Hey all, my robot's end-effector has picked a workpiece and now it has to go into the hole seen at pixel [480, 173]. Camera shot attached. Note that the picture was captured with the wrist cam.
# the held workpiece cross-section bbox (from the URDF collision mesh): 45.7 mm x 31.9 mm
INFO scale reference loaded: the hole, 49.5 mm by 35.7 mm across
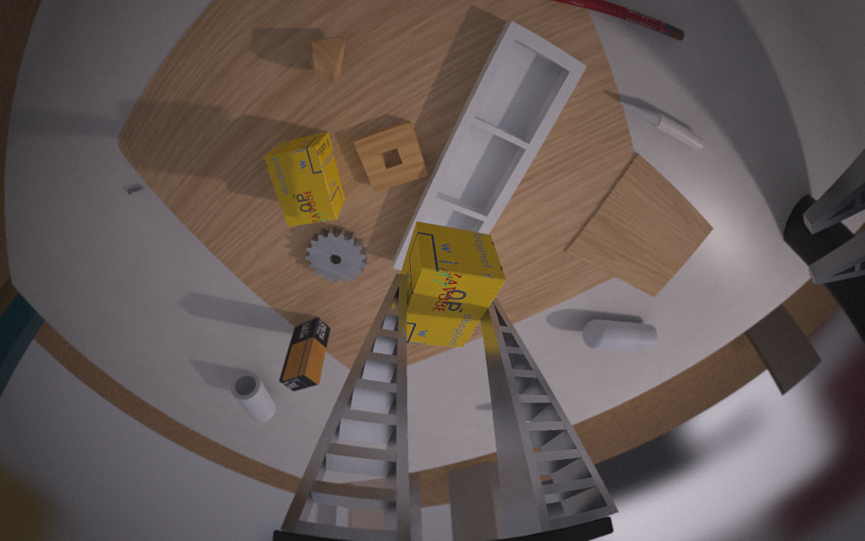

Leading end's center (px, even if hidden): (438, 267)
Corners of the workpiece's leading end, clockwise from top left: (417, 221), (488, 234), (454, 302), (394, 295)
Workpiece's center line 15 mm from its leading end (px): (442, 292)
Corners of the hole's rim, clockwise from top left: (471, 123), (526, 149), (487, 216), (435, 197)
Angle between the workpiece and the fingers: 6 degrees
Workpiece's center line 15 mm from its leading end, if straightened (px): (440, 290)
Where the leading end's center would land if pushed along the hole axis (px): (432, 202)
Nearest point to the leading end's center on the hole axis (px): (504, 230)
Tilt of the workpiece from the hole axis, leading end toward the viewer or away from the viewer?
Toward
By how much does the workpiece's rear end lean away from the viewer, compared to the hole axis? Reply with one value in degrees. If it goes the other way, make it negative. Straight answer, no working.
6
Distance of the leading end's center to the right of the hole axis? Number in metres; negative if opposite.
-0.0319
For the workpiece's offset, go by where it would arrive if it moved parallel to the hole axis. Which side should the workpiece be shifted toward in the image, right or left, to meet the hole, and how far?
Right, 31.9 mm
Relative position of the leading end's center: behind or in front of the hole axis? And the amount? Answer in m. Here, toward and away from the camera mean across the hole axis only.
0.0111 m behind
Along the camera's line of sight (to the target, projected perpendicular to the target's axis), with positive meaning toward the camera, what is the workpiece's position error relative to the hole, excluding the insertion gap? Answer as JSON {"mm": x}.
{"mm": -11.1}
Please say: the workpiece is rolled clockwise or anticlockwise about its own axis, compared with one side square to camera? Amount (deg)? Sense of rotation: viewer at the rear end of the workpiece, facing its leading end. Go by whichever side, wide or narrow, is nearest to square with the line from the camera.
23 degrees clockwise
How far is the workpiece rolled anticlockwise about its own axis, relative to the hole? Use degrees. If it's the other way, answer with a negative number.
7
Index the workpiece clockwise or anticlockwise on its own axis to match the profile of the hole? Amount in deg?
7 degrees clockwise
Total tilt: 6 degrees
